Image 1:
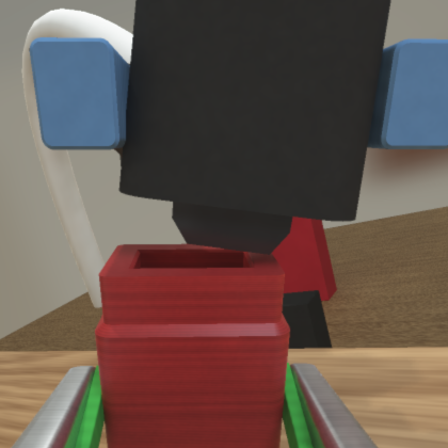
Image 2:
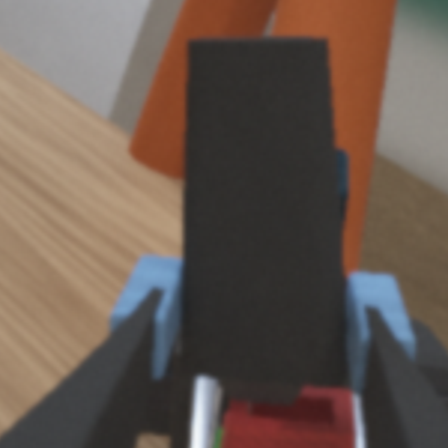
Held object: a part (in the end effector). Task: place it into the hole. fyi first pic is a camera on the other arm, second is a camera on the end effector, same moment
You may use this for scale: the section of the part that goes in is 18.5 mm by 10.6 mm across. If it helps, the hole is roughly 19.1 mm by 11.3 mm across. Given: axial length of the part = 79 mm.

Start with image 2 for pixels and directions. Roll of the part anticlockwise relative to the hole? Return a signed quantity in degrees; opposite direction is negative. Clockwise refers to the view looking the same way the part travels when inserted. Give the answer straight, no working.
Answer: -10
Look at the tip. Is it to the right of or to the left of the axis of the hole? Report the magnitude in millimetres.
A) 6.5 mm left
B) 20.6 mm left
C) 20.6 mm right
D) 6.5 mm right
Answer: A
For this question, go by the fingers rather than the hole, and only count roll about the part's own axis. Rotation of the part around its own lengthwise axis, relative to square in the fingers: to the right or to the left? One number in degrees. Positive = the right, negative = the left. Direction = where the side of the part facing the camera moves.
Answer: -10
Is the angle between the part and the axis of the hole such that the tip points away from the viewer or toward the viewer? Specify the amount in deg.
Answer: 0 degrees
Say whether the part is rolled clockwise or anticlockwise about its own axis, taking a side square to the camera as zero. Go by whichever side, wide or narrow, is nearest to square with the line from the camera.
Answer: clockwise
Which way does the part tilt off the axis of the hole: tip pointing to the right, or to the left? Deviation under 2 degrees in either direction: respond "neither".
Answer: right
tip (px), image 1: (230, 244)
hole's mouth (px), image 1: (192, 257)
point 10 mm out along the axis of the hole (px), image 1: (191, 198)
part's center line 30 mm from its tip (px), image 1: (255, 36)
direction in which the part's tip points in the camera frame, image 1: [-0.10, 0.91, 0.40]
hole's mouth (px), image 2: (292, 406)
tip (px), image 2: (265, 394)
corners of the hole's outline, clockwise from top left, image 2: (251, 391), (333, 397), (335, 422), (249, 415)
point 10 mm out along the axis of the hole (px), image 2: (296, 368)
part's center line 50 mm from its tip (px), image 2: (260, 178)
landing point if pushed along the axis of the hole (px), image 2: (264, 404)
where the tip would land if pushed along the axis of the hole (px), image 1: (229, 257)
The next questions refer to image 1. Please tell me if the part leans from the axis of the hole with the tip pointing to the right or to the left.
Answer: left
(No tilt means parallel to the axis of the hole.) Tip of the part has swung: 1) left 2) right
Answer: 1
